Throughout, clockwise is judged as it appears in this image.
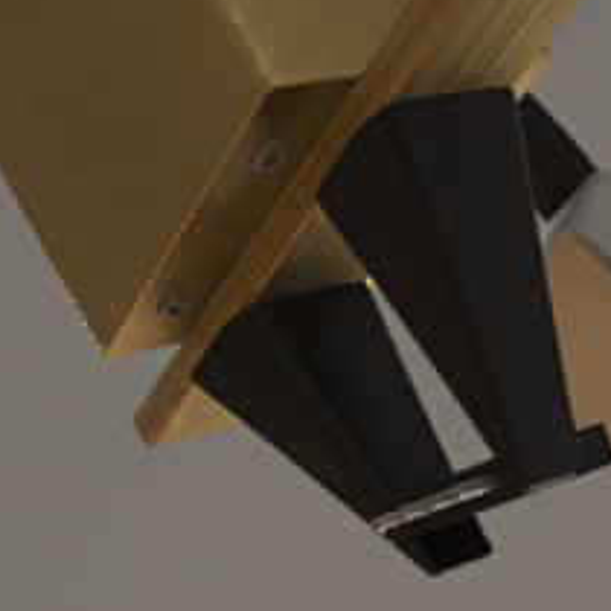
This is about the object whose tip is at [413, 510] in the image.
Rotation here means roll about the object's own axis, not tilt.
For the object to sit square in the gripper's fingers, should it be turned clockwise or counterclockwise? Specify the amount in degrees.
17° counterclockwise
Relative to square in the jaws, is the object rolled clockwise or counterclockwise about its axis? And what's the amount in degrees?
17° clockwise
